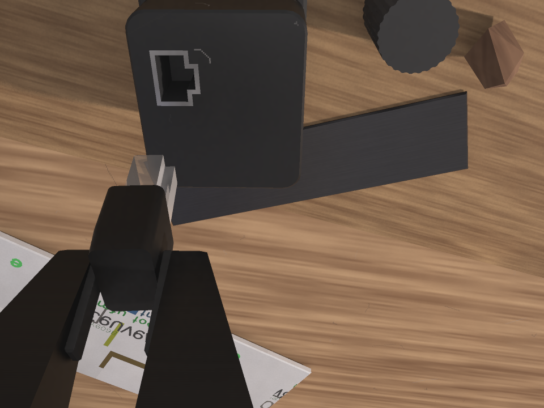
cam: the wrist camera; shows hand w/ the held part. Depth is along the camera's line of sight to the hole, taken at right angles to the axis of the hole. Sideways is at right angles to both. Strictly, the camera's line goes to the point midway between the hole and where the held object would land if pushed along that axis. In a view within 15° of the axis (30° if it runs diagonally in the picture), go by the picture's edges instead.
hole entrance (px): (171, 79)
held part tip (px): (152, 174)
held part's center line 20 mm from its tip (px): (138, 233)
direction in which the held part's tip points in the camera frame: [-0.05, -0.64, 0.77]
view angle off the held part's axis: 38 deg
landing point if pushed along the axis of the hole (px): (168, 136)
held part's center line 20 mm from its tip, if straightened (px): (130, 226)
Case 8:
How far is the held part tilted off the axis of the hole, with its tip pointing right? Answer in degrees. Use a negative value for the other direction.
-6
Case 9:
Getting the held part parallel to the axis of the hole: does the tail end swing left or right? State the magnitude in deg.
6 deg left
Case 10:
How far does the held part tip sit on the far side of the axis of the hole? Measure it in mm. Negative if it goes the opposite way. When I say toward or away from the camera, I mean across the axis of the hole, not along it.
15
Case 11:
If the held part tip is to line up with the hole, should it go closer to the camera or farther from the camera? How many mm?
15 mm closer
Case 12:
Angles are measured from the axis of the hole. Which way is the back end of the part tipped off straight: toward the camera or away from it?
The back end is tipped away from the camera.
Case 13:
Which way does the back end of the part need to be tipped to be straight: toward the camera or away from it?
The back end needs to be tipped toward the camera.
